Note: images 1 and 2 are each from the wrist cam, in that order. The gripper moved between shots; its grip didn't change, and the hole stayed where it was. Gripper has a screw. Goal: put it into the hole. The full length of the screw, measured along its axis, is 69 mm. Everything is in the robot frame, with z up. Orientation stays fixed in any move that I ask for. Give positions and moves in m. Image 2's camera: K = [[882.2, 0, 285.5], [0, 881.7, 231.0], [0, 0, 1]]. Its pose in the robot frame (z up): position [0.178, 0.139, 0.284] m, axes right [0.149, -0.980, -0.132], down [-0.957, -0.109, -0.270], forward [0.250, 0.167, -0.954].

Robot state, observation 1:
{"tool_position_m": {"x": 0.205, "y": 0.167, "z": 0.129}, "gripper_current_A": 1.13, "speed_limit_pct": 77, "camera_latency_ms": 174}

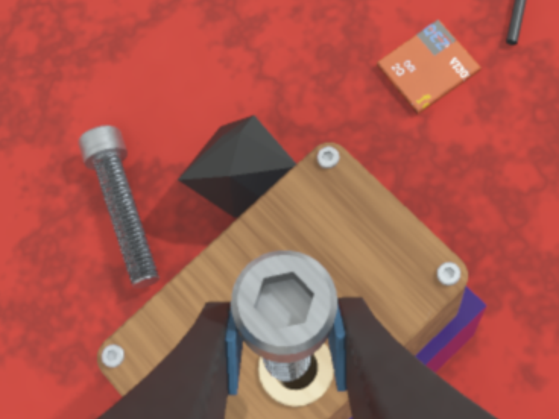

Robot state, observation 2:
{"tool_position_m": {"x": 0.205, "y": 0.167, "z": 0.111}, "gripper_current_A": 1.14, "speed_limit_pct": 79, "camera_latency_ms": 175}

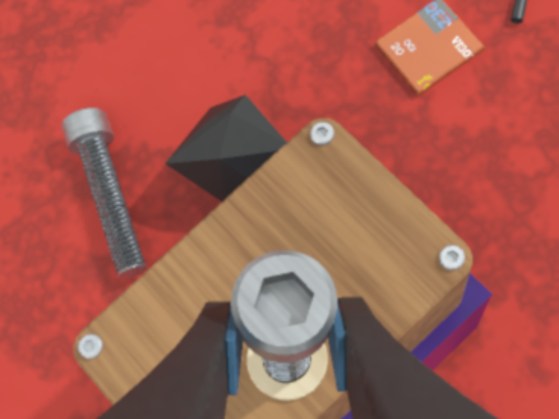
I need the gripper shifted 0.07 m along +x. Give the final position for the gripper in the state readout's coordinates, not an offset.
{"x": 0.275, "y": 0.167, "z": 0.111}
